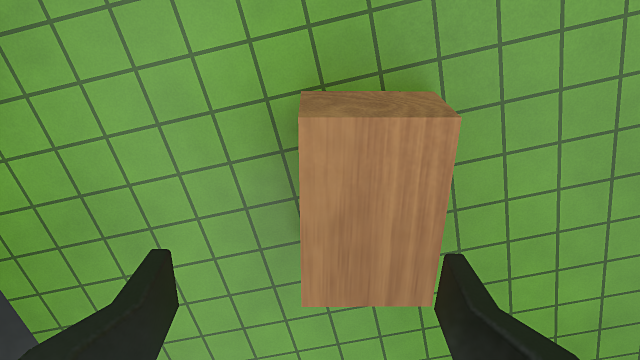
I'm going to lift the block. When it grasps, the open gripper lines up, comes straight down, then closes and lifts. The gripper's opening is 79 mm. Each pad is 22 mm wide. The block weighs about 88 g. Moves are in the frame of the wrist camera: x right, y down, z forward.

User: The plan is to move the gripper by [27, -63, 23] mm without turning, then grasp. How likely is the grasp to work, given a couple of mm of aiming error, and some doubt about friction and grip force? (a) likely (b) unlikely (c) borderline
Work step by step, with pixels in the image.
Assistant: Open fingertips: [274, 85] and [496, 91]
Their height above the table: 18 mm
Way in: clear.
The fingers overlap it by 17 mm from their tips.
Width at the pads: 52 mm
Once gripped, the pads press on it head-on.
Weight: about 88 g
Center of mass: [367, 200], 39 mm horizontally from the middle of where it's gripped
The pads can hold that.
Answer: a

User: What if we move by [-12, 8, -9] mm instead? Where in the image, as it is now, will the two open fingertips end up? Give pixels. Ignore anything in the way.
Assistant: [121, 315] and [405, 318]

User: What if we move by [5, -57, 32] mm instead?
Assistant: [218, 108] and [427, 113]
